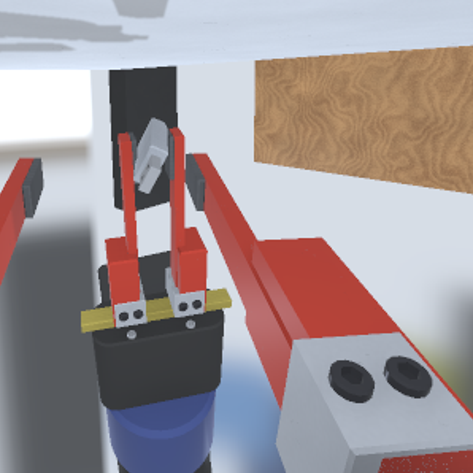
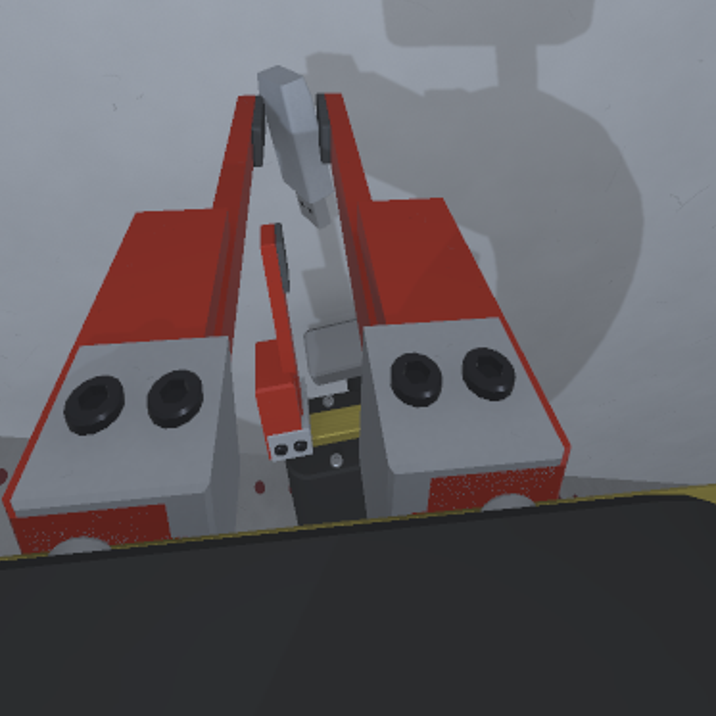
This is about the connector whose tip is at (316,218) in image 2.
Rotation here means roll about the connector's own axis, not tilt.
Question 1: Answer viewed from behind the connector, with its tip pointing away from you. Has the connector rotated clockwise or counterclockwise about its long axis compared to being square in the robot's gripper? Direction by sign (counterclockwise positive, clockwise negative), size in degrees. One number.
27
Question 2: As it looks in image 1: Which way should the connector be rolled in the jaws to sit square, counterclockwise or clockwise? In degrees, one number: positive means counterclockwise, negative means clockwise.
27
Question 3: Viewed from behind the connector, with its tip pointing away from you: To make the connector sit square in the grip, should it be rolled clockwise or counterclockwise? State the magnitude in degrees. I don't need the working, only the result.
clockwise, 27 deg
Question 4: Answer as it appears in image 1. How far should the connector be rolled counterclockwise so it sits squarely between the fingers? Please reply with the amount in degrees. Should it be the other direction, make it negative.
27
